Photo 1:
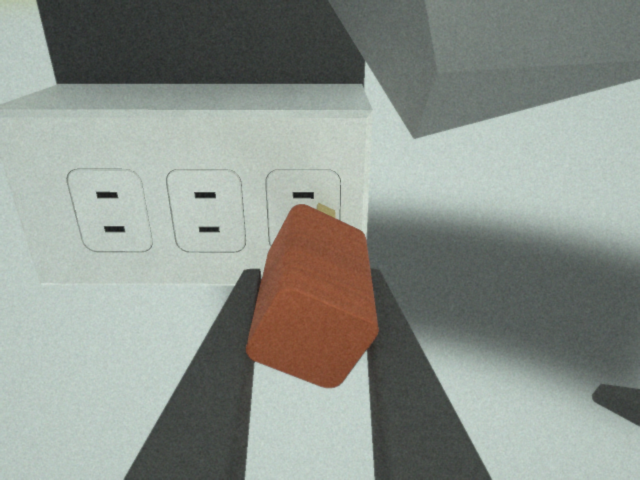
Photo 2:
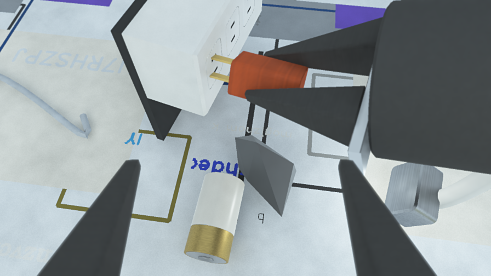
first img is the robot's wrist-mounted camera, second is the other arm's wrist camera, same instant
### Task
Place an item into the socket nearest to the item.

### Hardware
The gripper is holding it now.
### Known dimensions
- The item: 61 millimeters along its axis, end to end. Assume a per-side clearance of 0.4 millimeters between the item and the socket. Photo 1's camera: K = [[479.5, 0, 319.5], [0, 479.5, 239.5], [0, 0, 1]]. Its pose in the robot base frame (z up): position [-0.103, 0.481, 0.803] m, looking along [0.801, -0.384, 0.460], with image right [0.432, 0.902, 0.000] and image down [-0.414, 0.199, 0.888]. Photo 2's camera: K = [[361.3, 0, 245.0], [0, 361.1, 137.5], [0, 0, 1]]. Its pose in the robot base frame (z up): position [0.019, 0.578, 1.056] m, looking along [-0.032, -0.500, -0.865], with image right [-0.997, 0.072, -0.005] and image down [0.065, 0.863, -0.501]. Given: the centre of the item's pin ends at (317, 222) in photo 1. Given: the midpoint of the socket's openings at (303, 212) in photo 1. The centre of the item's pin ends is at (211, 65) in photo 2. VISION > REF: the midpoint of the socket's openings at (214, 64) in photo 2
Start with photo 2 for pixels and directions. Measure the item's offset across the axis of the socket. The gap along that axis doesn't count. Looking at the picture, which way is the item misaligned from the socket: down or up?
Down

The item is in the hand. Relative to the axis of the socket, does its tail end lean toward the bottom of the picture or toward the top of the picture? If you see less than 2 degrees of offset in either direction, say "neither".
neither

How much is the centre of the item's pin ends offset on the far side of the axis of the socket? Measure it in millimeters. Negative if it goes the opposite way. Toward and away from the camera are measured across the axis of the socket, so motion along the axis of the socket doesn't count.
-5.6

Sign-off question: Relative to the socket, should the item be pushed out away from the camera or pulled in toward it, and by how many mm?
Out away from the camera, 5.6 mm

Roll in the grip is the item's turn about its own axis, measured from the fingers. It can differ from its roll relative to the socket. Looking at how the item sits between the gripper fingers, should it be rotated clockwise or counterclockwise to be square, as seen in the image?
Counterclockwise

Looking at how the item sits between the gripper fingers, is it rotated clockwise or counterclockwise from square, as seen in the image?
Clockwise

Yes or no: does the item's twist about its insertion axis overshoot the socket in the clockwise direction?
Yes

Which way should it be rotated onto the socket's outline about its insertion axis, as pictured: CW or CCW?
CCW
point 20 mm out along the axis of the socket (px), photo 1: (301, 240)
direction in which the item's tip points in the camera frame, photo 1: [0.02, -0.48, 0.88]
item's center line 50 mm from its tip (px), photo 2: (284, 85)
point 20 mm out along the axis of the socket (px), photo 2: (242, 72)
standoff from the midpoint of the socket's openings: 0.3 mm
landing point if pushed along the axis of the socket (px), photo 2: (211, 65)
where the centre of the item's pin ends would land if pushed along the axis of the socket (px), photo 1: (317, 222)
